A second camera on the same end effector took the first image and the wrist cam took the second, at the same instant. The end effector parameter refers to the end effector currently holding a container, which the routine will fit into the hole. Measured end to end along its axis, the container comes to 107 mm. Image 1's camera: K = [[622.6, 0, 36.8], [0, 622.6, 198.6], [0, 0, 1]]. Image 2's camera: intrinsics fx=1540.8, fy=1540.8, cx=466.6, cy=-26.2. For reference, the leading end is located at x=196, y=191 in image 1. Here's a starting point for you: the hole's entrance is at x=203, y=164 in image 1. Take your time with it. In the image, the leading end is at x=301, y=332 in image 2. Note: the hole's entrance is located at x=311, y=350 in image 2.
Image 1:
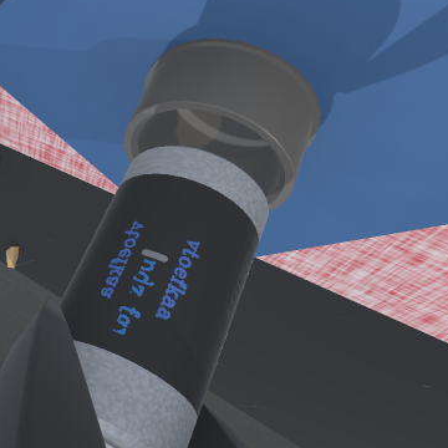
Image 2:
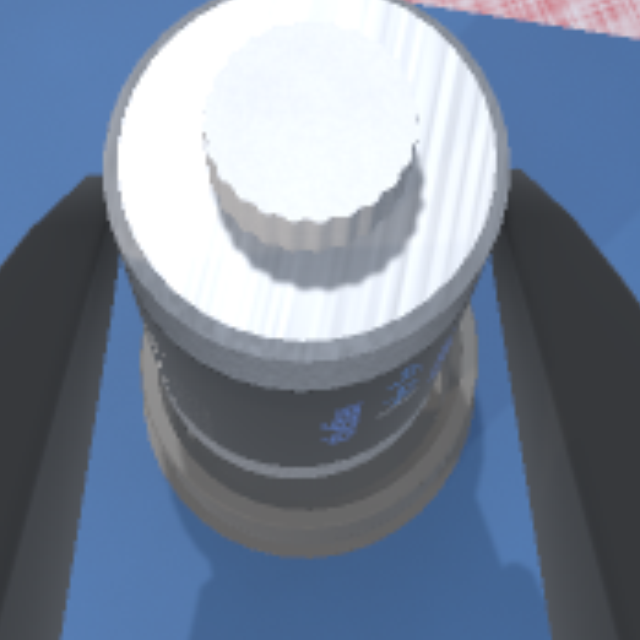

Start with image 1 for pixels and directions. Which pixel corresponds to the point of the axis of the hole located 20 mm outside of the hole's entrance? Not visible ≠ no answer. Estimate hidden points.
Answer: x=186, y=207

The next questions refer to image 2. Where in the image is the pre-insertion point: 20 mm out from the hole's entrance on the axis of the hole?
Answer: x=311, y=325

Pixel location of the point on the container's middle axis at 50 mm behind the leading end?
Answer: x=305, y=254

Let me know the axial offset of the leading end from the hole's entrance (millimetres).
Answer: 11 mm

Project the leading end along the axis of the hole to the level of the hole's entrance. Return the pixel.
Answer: x=301, y=346

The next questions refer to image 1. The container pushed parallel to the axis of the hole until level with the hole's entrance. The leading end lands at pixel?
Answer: x=206, y=168

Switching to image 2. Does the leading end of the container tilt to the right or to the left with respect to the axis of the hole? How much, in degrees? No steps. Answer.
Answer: Left, 1°

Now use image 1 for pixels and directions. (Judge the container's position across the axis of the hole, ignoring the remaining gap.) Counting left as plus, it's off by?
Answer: -1 mm

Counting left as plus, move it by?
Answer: 1 mm
